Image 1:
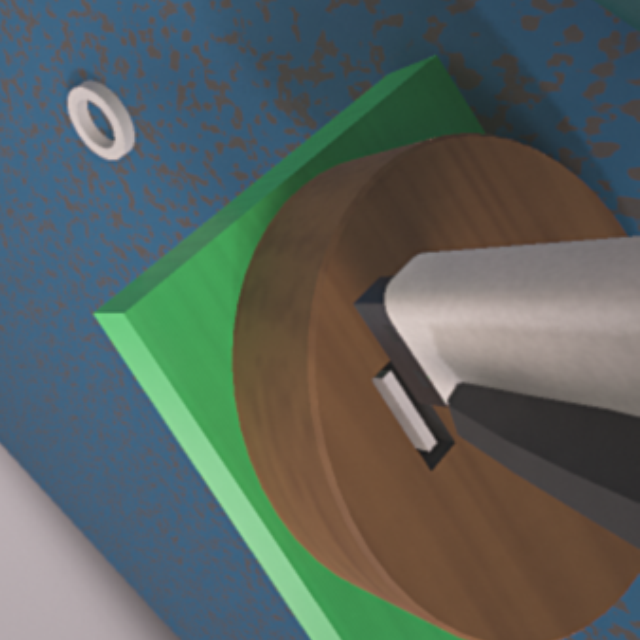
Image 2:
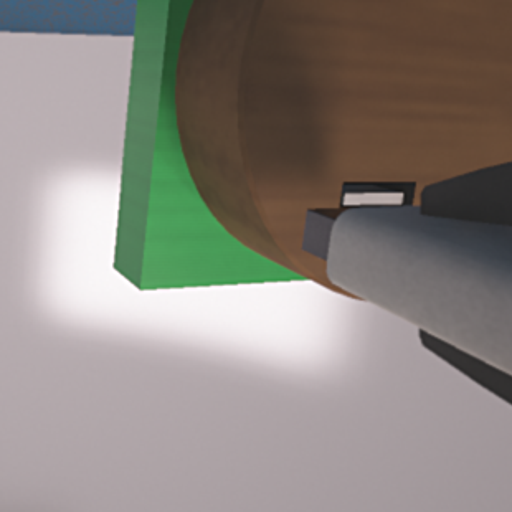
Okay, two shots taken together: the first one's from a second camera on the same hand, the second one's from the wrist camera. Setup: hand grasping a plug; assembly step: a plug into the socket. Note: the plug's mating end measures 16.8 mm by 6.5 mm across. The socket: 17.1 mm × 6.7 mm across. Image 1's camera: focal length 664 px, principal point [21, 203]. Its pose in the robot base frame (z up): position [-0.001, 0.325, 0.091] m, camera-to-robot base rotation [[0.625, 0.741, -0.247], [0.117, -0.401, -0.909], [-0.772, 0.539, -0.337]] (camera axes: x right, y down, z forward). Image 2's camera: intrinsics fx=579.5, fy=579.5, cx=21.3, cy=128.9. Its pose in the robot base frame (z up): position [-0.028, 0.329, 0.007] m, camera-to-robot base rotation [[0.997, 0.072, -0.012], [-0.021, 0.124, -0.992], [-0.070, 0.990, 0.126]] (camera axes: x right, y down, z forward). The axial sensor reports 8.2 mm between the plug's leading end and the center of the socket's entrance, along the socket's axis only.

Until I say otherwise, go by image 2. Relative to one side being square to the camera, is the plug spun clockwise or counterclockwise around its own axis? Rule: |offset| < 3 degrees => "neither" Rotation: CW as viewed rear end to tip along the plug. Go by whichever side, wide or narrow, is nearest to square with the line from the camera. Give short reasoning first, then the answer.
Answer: Across its tip, its midline runs from [343, 246] to [349, 206]
Square to the camera, that would run from [338, 245] to [354, 207]
So it's rolled about 19° counterclockwise
So: counterclockwise
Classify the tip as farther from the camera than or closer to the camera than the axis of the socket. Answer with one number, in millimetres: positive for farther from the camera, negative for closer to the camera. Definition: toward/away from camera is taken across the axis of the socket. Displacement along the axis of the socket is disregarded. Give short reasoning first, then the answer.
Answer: Image 2: tip at [346, 226], socket at [377, 200]
Image 1: tip at [398, 339], socket at [414, 411]
Let g be the gap along the axis, d the offset away from image 2's camera, and s the offset downward in image 2
s ≈ 5.9 mm
In image 2 it looks -2.8 mm out along the axis: 0.77 g + 0.63 d - 0.02 s = -2.8
In image 1 it looks -9.3 mm across the axis (down is positive): 0.86 d + 0.51 s = -9.3
Solving: g = 8.2 mm, d = -14.3 mm
So: -14.3
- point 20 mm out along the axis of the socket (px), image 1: [554, 435]
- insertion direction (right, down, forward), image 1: [-0.31, 0.15, 0.94]
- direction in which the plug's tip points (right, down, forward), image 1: [-0.29, 0.14, 0.95]
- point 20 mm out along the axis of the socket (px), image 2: [498, 235]
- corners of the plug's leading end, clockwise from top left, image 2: [305, 208], [390, 205], [384, 244], [300, 249]
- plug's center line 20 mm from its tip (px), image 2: [478, 278]
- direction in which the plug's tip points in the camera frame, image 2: [-0.29, -0.16, 0.94]
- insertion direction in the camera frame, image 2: [-0.29, -0.14, 0.95]
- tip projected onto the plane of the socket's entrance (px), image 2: [306, 212]
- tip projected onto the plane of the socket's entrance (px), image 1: [352, 336]
